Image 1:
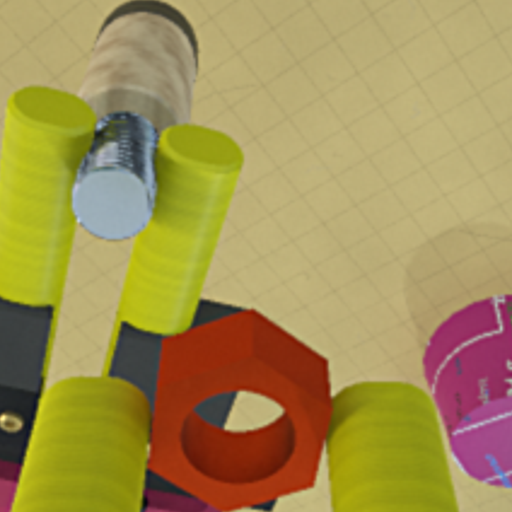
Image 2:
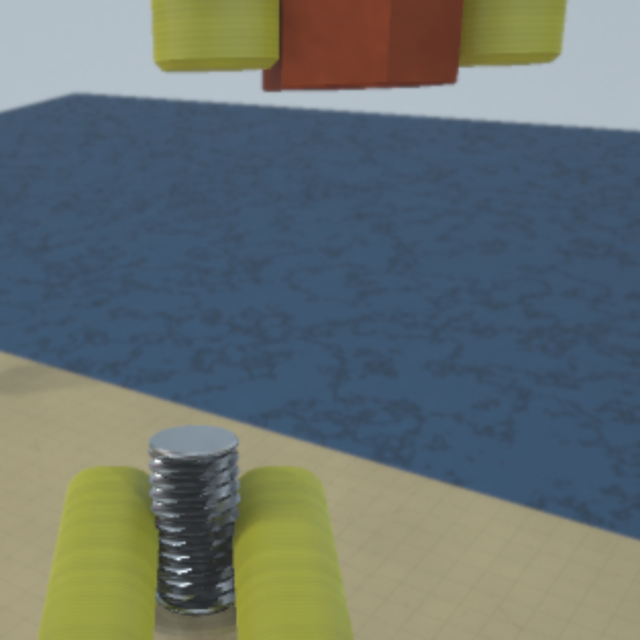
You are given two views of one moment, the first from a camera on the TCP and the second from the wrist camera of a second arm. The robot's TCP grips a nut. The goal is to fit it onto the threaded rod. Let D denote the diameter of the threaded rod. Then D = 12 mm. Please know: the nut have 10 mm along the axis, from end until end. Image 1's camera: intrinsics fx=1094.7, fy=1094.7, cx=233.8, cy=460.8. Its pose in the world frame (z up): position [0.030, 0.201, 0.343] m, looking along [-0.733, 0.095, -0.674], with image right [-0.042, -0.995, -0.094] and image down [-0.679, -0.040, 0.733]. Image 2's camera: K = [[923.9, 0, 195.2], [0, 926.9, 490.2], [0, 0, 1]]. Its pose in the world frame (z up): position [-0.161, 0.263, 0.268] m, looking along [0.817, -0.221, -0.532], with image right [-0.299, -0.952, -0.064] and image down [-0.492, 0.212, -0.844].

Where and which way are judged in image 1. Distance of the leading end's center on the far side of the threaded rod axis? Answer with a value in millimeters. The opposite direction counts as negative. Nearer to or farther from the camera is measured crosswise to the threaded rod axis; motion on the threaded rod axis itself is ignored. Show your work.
Image 1: leading end at [238, 387], threaded rod at [111, 205]
Image 2: leading end at [355, 88], threaded rod at [193, 438]
Let g be the gap along the axis, d the offset away from image 1's camera, and s the offset to the right in image 1
s ≈ 19.4 mm
In image 1 it looks 16.5 mm out along the axis: 0.43 g + 0.89 d - 0.12 s = 16.5
In image 2 it looks 38.4 mm out along the axis: 0.95 g - 0.31 d + 0.03 s = 38.4
Solving: g = 40.4 mm, d = 1.7 mm
Answer: 1.7
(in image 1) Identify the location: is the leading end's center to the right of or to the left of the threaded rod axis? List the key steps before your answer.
Leading end at [238, 387], threaded rod at [111, 205]
Gap along the axis ≈ 40.4 mm
Pushed straight on, it lands at [241, 234]
Its miss has a component of 132.6 px right
Scale that way ≈ 6.85 px/mm
Offset = 132.6 / 6.85 = 19.4 mm
Answer: right
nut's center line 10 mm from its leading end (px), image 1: [238, 438]
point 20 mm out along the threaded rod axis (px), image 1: [95, 270]
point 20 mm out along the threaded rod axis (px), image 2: [188, 279]
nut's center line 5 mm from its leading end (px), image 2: [357, 38]
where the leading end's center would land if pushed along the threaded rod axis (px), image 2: [344, 432]
